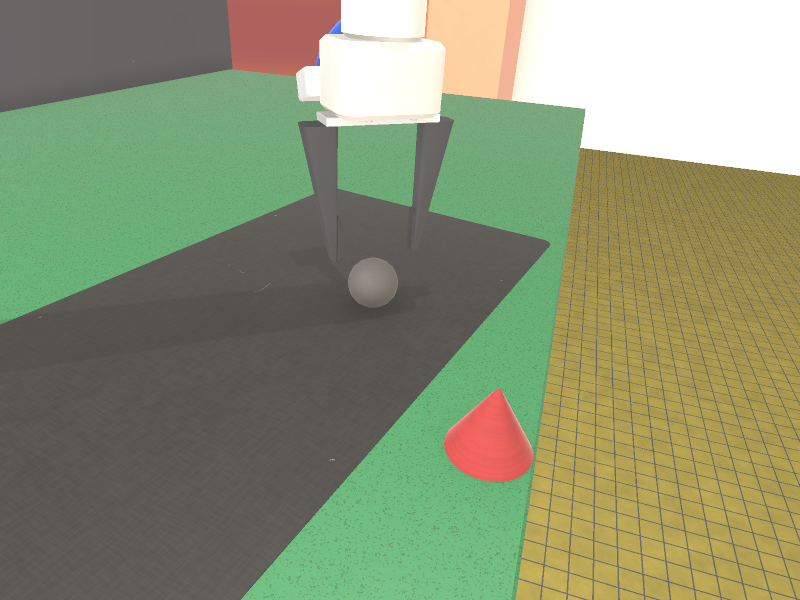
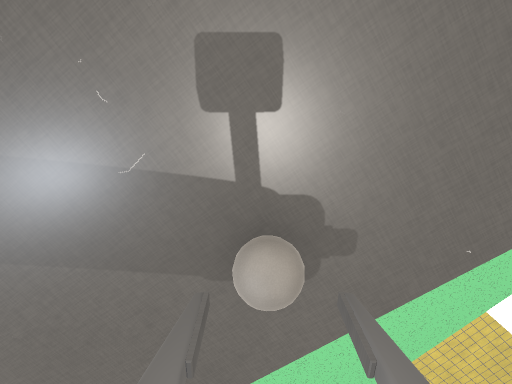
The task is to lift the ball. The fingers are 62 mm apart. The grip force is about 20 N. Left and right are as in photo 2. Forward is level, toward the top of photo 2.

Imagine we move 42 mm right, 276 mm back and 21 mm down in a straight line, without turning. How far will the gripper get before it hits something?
About 176 mm
